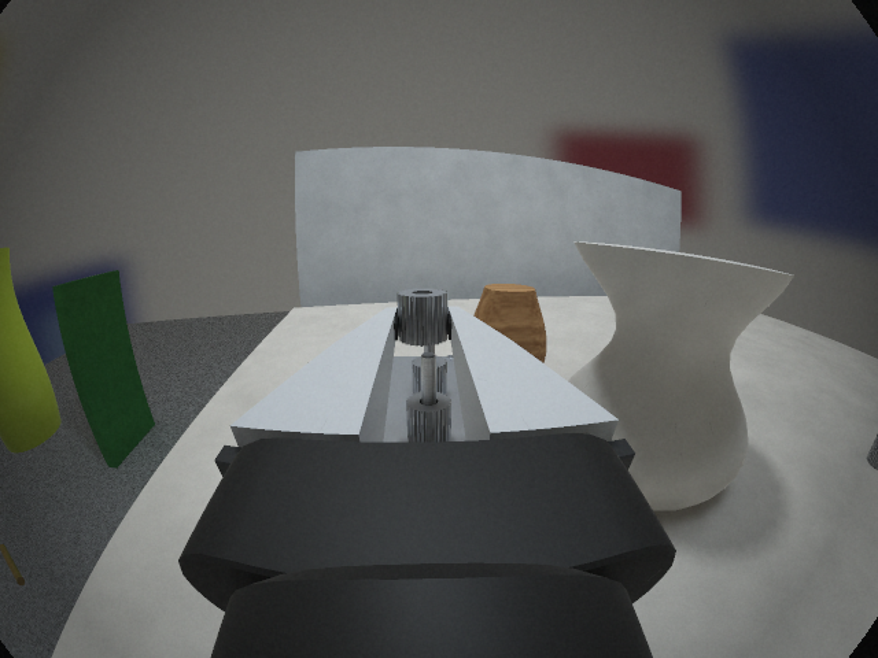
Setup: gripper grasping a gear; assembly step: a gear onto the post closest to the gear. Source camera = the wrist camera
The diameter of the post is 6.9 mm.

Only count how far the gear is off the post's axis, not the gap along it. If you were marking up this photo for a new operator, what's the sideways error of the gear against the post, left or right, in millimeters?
Left, 2.3 mm
